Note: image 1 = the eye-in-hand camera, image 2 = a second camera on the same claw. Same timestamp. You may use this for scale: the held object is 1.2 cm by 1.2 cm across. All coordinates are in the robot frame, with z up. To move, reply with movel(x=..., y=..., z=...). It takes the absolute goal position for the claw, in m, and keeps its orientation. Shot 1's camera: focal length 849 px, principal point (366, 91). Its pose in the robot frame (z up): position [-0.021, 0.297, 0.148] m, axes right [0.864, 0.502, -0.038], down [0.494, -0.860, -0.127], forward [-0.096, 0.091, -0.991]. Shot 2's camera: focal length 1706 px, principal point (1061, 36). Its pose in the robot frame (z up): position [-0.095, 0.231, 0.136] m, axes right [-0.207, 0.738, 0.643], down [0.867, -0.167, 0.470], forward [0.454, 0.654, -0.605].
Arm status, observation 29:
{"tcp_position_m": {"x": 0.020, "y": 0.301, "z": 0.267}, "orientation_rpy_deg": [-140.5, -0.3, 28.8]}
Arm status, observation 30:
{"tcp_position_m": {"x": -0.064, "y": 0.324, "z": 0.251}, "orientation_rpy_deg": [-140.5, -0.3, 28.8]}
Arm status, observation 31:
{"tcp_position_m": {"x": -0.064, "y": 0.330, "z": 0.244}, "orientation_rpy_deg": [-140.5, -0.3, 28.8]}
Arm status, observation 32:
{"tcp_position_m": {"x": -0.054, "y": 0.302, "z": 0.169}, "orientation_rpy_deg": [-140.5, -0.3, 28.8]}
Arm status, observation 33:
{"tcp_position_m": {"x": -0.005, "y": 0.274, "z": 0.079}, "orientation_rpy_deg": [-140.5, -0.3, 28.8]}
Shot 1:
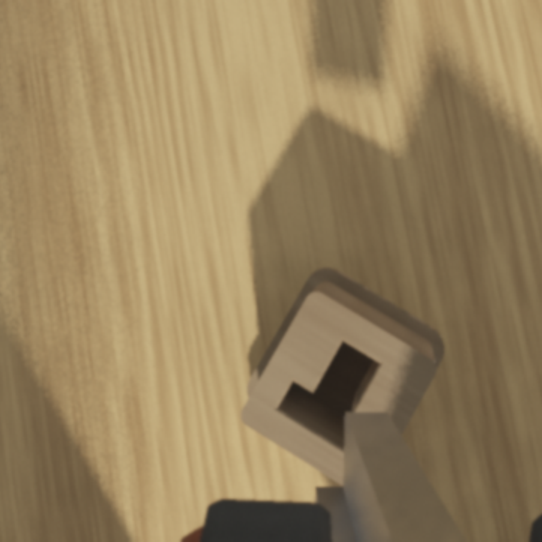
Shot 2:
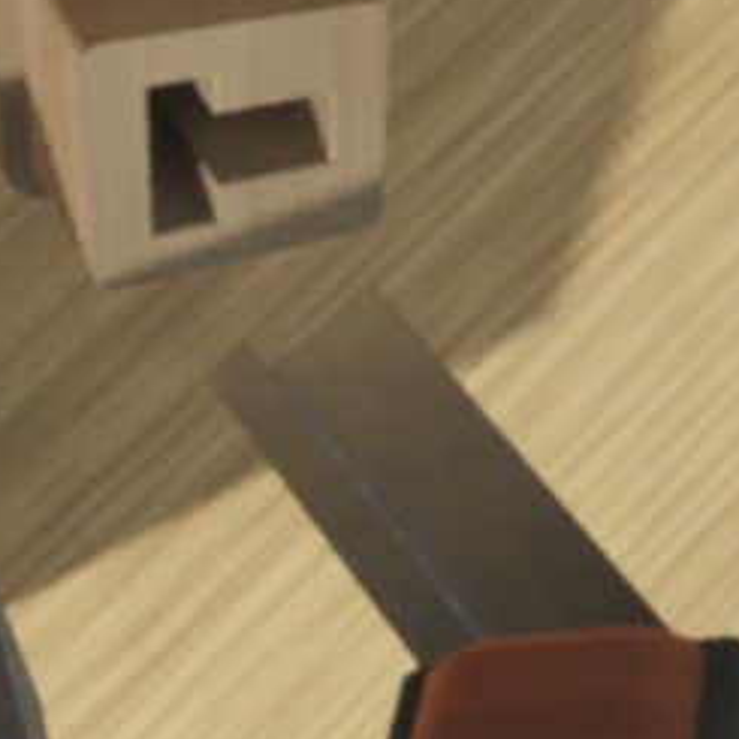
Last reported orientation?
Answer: [-140.5, -0.3, 28.8]
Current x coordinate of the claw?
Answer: -0.005 m
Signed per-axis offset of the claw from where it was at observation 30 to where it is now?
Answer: {"x": 0.059, "y": -0.050, "z": -0.172}
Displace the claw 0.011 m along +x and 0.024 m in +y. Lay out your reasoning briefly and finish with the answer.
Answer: Now at {"x": -0.005, "y": 0.274, "z": 0.079}
Move by {"x": 0.011, "y": 0.024, "z": 0.000}
x: -0.005 + 0.011 = 0.006
y: 0.274 + 0.024 = 0.298
z: 0.079 + 0.000 = 0.079
Answer: movel(x=0.006, y=0.298, z=0.079)
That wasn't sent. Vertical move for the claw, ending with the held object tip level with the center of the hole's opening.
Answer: movel(x=-0.005, y=0.274, z=0.060)
